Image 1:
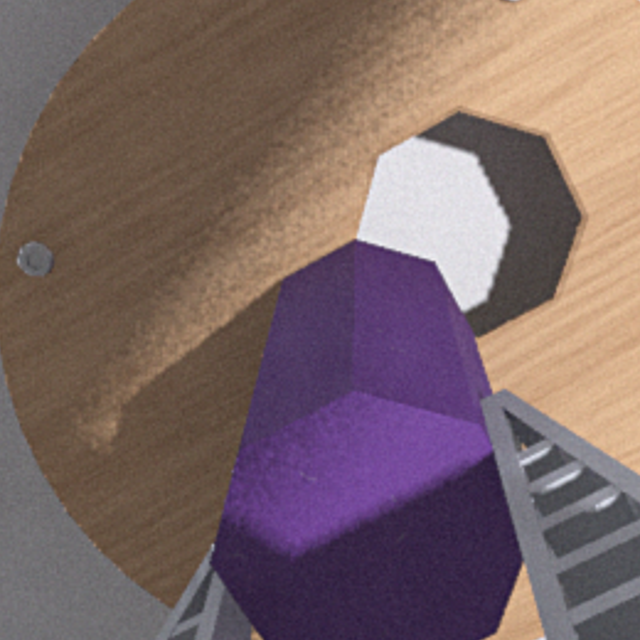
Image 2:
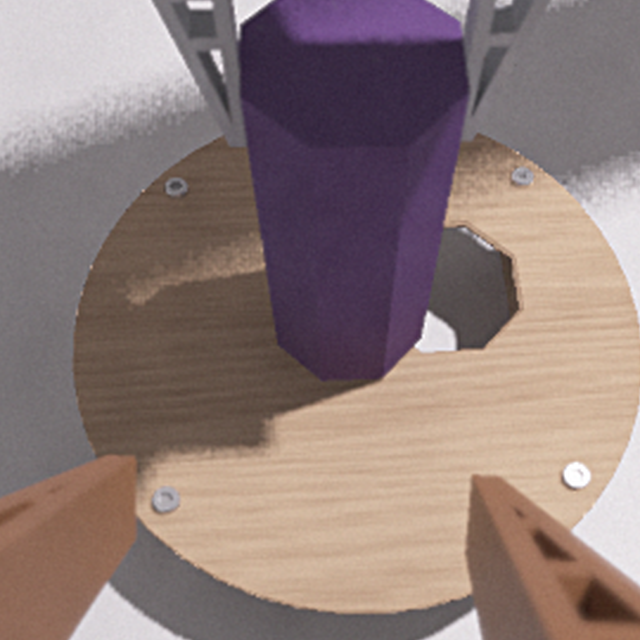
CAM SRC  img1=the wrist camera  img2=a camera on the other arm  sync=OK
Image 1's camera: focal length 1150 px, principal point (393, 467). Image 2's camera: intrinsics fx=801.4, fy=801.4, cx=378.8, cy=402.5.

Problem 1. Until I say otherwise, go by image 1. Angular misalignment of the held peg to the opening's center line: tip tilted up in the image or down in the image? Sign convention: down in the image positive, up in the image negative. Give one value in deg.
0

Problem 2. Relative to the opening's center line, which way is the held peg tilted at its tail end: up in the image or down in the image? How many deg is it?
0°

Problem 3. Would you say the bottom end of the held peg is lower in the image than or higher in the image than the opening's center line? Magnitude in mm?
lower, 21.6 mm

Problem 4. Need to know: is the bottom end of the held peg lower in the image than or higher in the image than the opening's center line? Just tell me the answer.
lower
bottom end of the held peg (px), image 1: (367, 343)
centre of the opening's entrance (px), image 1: (469, 230)
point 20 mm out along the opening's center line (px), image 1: (479, 252)
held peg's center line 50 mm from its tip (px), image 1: (370, 436)
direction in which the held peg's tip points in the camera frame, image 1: [-0.03, -0.39, 0.92]
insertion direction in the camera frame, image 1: [-0.03, -0.39, 0.92]
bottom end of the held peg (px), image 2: (348, 315)
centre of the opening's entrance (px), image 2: (444, 284)
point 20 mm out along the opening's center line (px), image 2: (454, 242)
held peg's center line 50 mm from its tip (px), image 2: (350, 198)
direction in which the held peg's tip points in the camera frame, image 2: [-0.05, 0.40, 0.92]
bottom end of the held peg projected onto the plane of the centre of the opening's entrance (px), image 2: (348, 318)
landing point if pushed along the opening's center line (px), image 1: (367, 340)
